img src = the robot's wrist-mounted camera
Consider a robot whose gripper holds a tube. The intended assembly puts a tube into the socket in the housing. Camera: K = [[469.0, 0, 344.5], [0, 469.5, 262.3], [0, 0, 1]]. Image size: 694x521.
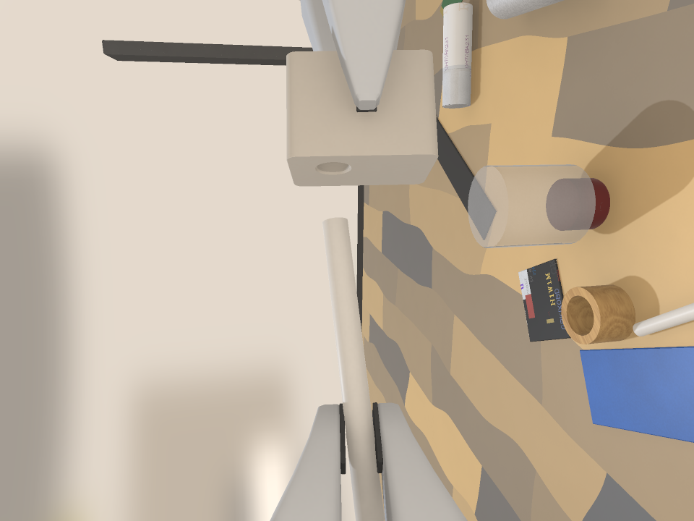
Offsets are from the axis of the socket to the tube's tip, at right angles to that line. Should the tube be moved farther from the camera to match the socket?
No

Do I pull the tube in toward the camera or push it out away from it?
Pull it in toward the camera, 4.1 mm.

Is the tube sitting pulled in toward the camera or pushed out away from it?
Pushed out away from the camera, 4.1 mm.

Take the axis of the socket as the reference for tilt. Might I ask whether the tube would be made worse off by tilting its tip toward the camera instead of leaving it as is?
No

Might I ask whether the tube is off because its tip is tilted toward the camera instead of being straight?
No

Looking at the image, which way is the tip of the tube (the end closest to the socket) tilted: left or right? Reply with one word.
left

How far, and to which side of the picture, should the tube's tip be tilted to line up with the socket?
5° to the right

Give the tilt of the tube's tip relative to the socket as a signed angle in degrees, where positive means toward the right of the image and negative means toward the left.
-5°
